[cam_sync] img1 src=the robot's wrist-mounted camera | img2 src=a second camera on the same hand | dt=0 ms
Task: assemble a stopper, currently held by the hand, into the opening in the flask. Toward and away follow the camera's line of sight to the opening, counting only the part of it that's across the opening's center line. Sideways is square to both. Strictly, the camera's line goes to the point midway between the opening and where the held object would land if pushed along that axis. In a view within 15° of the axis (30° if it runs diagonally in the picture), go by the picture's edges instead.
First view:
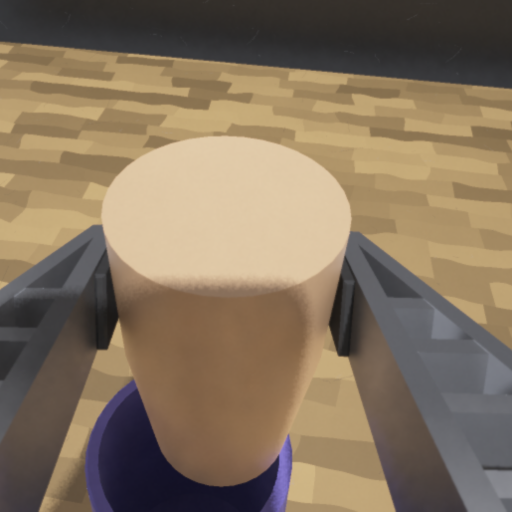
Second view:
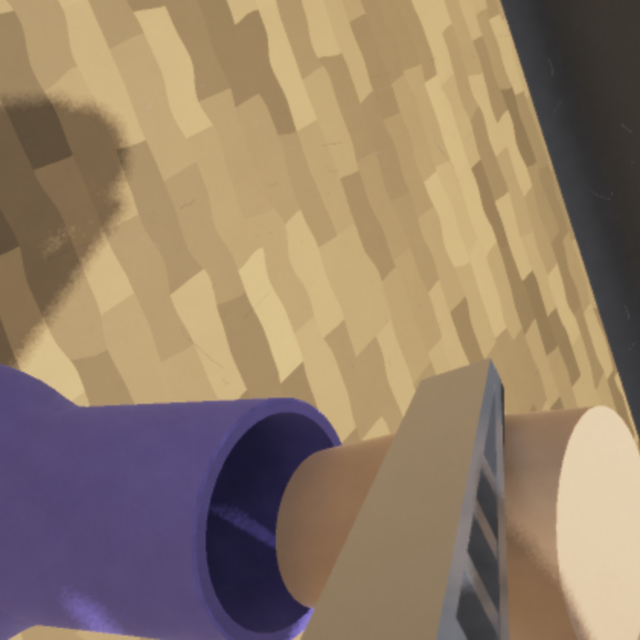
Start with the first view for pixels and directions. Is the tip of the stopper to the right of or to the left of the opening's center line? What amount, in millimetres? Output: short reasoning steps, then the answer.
Tip at (221, 420), opening at (189, 448)
Gap along the axis ≈ 3.3 mm
Pushed straight in, it lands at (220, 431)
Its miss has a component of 31.1 px right
Scale that way ≈ 6.17 px/mm
Offset = 31.1 / 6.17 = 5.0 mm
So: 5.0 mm right

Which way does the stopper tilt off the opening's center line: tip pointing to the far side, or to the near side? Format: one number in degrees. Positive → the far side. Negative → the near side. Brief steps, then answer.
Tip at (221, 420)
30 mm back along its center line: (224, 290)
If it were straight, that would be at (224, 293)
The difference has a component of 3.6 px to the far side
At about 5.78 px/mm, that's 3.6 / 5.78 = 0.6 mm
Its back end leans asin(0.6 / 30) = 1° that way, so its tip points to the near side
So: -1

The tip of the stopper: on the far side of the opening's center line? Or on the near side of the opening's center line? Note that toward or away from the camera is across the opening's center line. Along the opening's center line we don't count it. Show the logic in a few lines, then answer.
The first view: tip at (221, 420), opening at (189, 448)
The second view: tip at (325, 526), opening at (282, 518)
Let g be the gap along the axis, d the offset away from the first view's camera, and s the offset to the right in the first view
s ≈ 5.0 mm
In the first view it looks 3.9 mm out along the axis: 0.48 g + 0.88 d - 0.04 s = 3.9
In the second view it looks 6.3 mm out along the axis: 0.74 g + 0.42 d + 0.52 s = 6.3
Solving: g = 3.4 mm, d = 2.8 mm
So: far side
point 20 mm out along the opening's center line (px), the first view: (187, 373)
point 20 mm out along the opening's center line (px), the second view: (395, 521)
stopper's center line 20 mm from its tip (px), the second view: (441, 527)
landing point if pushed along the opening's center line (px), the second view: (307, 525)
